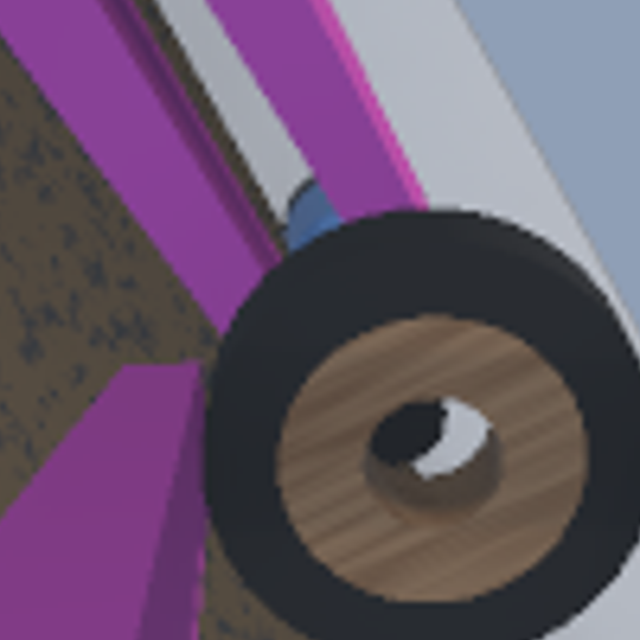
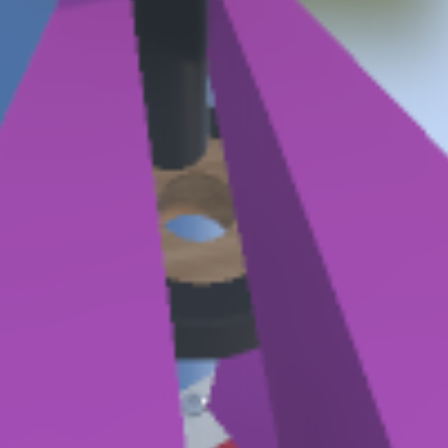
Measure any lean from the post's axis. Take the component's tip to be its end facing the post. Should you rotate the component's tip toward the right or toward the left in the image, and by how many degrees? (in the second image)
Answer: Toward the left, 4.1°
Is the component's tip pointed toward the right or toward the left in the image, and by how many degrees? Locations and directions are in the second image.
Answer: Toward the right, 4.1°
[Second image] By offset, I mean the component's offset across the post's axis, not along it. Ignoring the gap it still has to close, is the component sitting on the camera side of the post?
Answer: Yes
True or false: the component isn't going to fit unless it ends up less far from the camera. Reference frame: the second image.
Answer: False
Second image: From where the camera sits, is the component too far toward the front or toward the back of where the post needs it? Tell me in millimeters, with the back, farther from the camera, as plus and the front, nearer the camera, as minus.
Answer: -1.9 mm
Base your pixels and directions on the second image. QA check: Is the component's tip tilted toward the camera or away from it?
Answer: The tip is tilted 2.7° toward the camera.
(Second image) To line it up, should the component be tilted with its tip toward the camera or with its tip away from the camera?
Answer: Tilt it 2.7° with its tip away from the camera.
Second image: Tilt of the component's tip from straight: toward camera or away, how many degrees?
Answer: Toward, 2.7°
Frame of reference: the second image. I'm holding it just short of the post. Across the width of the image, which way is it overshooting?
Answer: To the right.
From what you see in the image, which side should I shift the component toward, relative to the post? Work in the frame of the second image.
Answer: The left
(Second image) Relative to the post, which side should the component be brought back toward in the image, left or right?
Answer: Left
